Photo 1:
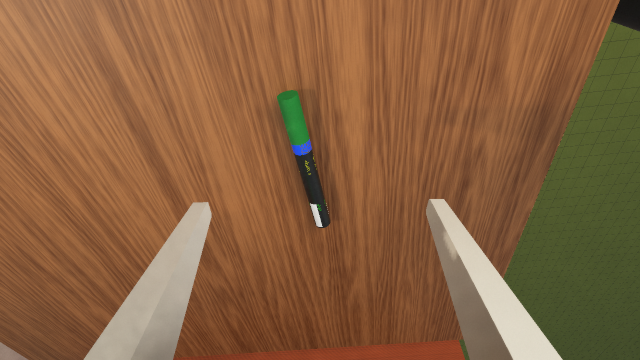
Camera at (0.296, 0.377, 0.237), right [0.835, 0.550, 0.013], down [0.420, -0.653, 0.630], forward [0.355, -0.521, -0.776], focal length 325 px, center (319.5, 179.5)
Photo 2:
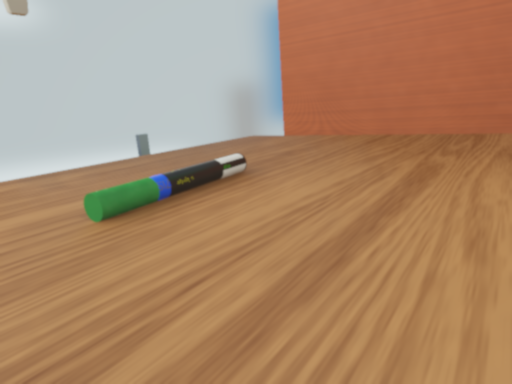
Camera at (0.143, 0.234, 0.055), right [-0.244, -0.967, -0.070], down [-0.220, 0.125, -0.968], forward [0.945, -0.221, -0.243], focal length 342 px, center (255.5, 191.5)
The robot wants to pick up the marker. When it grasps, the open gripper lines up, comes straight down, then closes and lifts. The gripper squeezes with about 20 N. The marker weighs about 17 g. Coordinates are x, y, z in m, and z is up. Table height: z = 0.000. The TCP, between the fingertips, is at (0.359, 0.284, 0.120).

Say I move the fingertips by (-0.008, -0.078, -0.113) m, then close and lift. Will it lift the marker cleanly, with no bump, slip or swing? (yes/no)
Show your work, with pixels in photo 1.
Open fingertips: (200, 168) and (323, 167)
Their height above the table: 0.007 m
Way in: clear.
The fingers overlap it by 0.009 m from their tips.
Width at the pads: 0.015 m
Once gripped, the pads press on it head-on.
Weight: about 17 g
Center of mass: (307, 167), 0.000 m horizontally from the middle of where it's gripped
The pads can hold that.
Answer: yes

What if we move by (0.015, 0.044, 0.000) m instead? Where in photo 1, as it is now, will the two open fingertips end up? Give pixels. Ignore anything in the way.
(279, 160) and (523, 157)

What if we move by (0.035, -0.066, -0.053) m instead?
(238, 229) and (379, 227)

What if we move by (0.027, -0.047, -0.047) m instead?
(237, 216) and (389, 213)

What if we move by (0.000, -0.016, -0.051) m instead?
(220, 167) and (388, 164)
